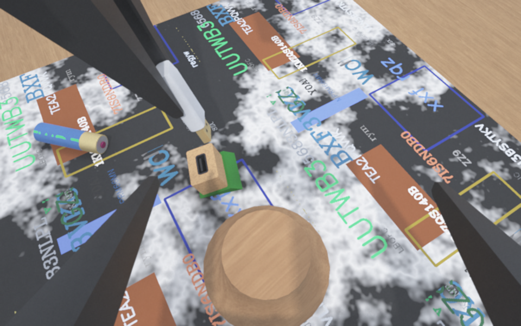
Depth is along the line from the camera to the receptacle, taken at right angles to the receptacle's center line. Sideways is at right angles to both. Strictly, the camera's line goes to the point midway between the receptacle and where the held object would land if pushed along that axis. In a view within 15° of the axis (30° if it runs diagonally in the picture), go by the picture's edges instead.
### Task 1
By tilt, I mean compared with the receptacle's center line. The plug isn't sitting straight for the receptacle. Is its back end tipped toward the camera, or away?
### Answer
Away
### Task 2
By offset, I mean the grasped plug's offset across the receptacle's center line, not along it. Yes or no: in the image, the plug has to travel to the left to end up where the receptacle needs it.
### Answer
Yes
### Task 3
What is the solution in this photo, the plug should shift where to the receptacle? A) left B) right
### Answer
A
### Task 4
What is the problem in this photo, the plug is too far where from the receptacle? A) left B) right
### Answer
B
